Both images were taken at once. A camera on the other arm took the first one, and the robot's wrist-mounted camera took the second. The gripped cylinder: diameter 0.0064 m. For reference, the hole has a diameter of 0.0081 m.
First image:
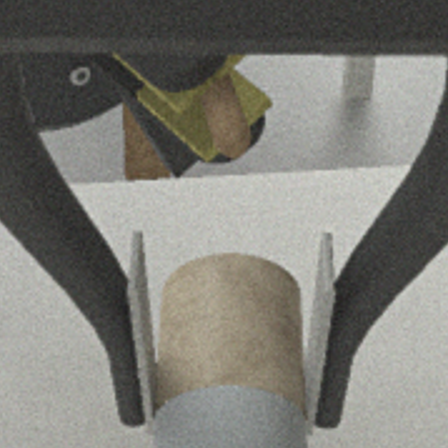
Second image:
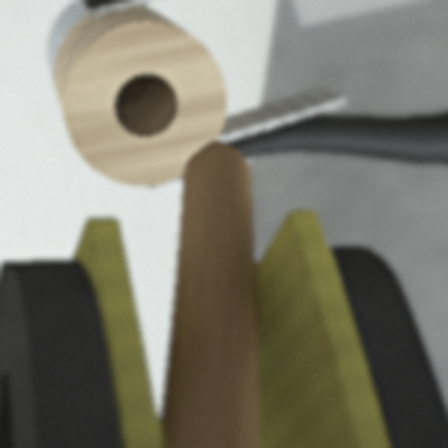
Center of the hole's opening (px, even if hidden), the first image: [231, 298]
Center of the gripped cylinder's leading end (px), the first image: [236, 149]
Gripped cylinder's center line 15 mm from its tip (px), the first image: [222, 107]
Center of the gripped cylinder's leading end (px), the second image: [217, 156]
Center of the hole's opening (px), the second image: [146, 105]
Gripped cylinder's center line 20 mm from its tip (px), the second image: [215, 280]
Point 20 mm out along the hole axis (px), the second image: [174, 145]
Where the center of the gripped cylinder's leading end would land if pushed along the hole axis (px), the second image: [166, 96]
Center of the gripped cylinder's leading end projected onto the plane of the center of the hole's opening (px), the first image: [234, 287]
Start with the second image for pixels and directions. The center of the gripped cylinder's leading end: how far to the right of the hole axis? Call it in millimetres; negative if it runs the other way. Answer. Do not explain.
2
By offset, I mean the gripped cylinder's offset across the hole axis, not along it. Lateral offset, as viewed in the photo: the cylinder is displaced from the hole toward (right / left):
Right
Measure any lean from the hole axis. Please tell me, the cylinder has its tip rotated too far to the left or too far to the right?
Too far to the right.
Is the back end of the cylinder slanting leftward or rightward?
It slants leftward.
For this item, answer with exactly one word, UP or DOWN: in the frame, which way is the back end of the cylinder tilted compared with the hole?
DOWN
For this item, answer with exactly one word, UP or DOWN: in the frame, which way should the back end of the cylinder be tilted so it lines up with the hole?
UP
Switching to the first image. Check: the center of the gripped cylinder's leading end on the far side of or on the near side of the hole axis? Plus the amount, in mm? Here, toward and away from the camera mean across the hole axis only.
3 mm to the near side
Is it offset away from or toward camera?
Toward
